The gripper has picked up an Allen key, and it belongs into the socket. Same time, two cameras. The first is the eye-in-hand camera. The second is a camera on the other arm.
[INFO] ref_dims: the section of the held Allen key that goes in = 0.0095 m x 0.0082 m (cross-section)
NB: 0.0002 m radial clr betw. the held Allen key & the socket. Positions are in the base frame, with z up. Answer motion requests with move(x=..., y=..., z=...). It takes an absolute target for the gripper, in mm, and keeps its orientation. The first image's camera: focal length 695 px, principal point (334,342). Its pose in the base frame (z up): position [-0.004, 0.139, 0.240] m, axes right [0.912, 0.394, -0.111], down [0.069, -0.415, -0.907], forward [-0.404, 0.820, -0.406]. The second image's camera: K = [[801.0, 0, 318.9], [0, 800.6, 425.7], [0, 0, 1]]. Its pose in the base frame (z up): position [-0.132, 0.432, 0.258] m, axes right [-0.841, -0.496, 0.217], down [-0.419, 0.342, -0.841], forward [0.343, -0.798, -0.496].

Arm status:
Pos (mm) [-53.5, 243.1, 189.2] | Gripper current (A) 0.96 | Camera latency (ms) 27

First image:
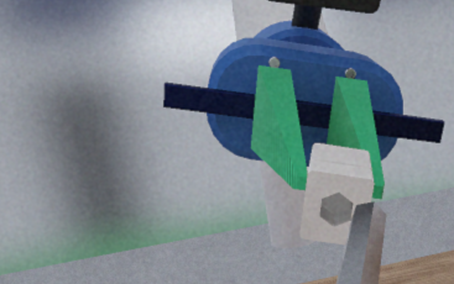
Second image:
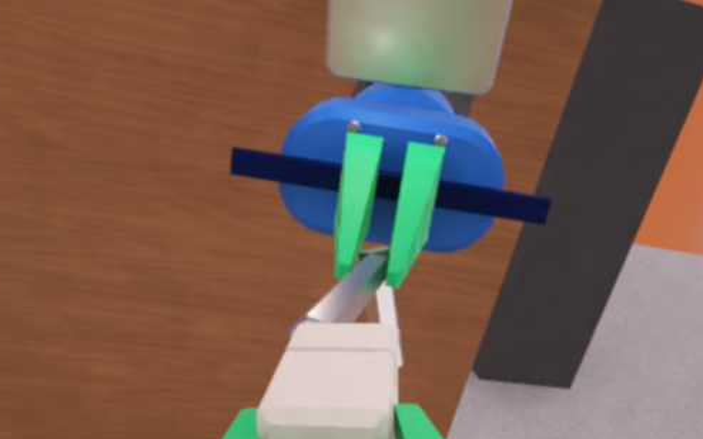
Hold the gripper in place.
move(x=-53.5, y=243.1, z=189.2)
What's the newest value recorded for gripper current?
0.96 A
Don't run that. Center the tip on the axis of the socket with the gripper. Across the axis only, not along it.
move(x=-61.4, y=239.8, z=188.8)
